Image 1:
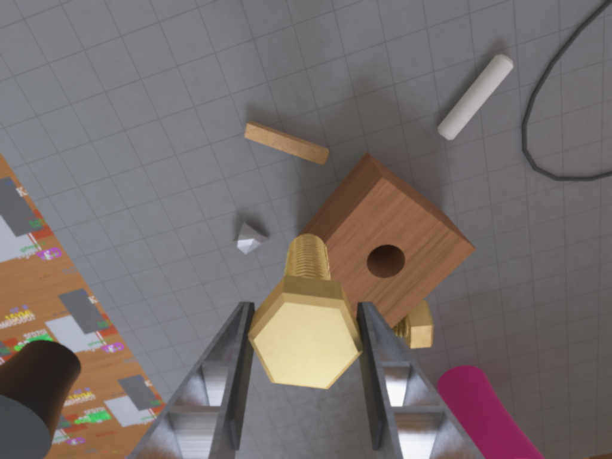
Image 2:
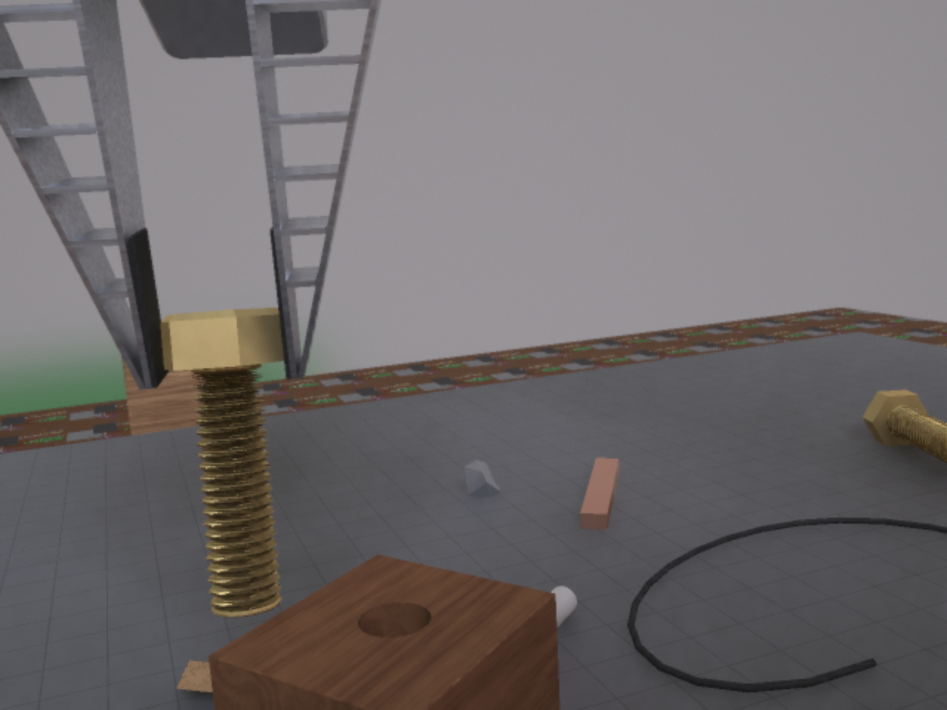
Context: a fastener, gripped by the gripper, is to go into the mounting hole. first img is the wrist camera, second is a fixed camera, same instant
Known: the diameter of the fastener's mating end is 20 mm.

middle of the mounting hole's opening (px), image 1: [385, 261]
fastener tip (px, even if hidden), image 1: [307, 251]
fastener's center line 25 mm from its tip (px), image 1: [307, 270]
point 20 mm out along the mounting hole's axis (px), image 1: [393, 282]
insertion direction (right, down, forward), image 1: [0.00, -0.42, 0.91]
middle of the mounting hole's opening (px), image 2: [394, 619]
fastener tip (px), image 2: [246, 606]
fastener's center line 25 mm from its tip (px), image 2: [239, 520]
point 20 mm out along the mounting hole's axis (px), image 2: [389, 552]
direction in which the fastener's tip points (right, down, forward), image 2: [0.07, 1.00, 0.05]
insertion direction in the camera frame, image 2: [0.05, 0.98, 0.19]
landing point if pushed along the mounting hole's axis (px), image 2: [248, 618]
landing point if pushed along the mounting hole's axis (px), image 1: [307, 247]

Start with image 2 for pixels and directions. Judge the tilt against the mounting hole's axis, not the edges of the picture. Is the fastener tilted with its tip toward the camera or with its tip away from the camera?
It's tilted 8° with its tip toward the camera.

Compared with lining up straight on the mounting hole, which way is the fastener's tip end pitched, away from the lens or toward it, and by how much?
Toward the lens, 8°

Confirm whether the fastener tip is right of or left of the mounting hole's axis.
left

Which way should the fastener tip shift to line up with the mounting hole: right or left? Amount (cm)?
right, 4.05 cm

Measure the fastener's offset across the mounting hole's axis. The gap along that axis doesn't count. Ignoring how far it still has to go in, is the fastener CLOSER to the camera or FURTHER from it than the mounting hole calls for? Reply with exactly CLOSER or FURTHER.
FURTHER

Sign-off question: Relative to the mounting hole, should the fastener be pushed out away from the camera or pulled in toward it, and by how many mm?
In toward the camera, 13.2 mm

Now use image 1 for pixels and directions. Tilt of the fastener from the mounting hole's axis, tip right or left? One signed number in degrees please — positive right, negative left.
-1
